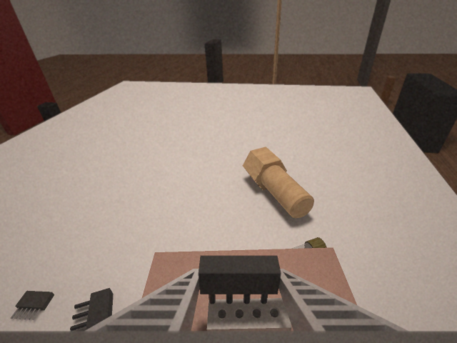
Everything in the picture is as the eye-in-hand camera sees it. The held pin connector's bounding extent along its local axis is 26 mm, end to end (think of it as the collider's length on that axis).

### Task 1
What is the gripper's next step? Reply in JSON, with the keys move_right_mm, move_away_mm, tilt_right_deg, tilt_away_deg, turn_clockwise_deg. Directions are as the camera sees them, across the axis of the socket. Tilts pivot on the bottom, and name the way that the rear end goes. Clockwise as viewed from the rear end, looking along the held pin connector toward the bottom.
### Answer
{"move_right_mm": 4.6, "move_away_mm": -4.1, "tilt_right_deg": -2, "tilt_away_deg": -4, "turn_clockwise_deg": 0}
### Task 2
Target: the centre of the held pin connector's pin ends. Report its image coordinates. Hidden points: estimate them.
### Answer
[238, 300]
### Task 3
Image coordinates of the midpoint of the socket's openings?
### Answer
[248, 312]
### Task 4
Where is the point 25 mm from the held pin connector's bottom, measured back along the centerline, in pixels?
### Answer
[239, 265]
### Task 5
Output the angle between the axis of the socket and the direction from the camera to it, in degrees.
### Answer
25°
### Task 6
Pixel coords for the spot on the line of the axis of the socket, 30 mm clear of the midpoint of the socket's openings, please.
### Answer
[248, 275]
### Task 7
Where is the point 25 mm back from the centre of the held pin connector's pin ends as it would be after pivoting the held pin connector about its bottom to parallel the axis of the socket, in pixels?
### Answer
[236, 269]
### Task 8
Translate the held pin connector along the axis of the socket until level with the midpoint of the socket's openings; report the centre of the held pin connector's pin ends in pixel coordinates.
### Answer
[238, 303]
